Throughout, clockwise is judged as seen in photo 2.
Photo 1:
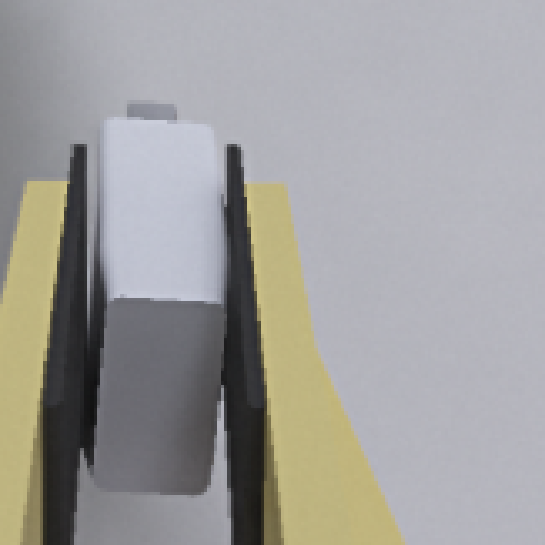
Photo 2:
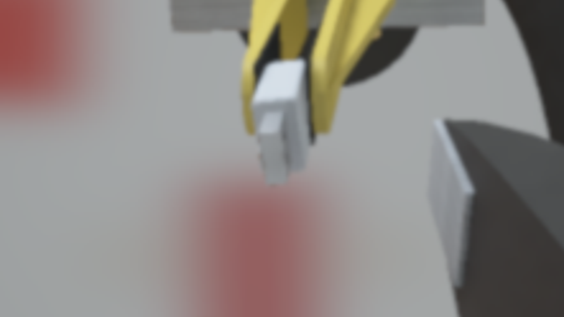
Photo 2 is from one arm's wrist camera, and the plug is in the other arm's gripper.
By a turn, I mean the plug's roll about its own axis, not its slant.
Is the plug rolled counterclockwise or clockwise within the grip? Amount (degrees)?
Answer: counterclockwise, 4°
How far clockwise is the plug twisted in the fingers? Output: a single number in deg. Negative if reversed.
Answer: -4
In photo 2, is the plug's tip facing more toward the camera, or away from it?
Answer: toward
